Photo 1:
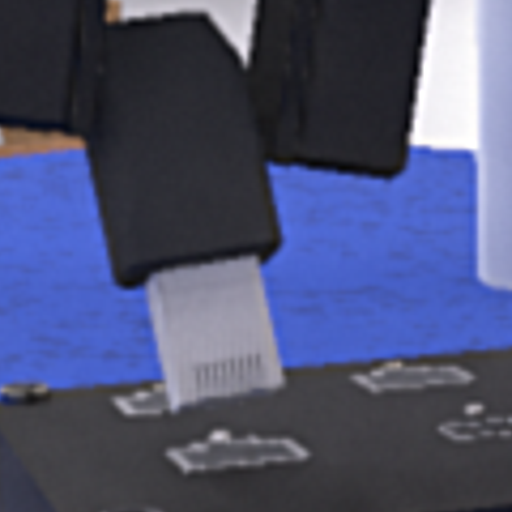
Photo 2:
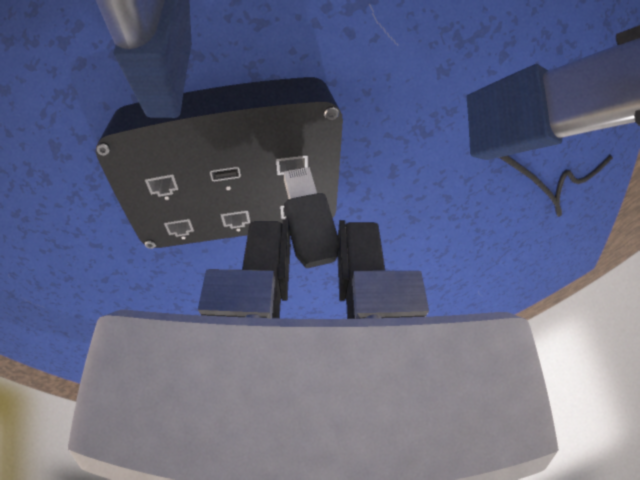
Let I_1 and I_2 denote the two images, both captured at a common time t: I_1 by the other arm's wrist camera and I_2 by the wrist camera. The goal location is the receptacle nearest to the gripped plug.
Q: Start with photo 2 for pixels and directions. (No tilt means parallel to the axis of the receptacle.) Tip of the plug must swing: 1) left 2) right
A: 2
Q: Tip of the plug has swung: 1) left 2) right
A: 1
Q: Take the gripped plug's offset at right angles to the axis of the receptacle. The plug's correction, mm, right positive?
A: -1.0 mm
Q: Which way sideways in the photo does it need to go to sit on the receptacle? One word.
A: left
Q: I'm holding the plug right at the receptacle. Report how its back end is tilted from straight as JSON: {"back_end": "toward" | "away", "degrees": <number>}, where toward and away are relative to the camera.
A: {"back_end": "away", "degrees": 21}
